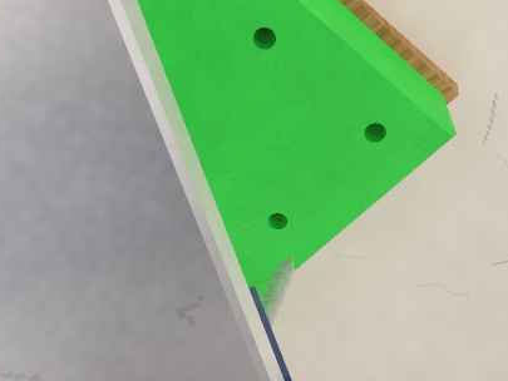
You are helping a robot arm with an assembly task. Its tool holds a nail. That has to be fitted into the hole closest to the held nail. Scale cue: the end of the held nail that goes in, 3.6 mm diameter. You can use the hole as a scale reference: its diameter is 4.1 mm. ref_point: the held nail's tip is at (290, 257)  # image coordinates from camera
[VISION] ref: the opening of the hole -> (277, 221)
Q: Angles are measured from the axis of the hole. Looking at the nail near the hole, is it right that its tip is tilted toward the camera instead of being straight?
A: No
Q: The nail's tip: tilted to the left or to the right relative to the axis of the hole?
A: right
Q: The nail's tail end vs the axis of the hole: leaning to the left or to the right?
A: left
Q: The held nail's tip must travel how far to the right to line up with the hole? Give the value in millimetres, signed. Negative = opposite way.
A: -3
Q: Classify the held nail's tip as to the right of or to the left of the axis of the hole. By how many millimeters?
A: 3 mm right
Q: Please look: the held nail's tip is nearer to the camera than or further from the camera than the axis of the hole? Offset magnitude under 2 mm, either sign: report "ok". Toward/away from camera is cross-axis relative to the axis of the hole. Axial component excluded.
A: ok
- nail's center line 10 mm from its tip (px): (280, 281)
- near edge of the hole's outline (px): (278, 213)
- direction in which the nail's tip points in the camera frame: [0.27, -0.38, 0.89]
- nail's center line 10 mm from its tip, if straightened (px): (289, 290)
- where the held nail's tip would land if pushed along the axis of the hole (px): (292, 225)
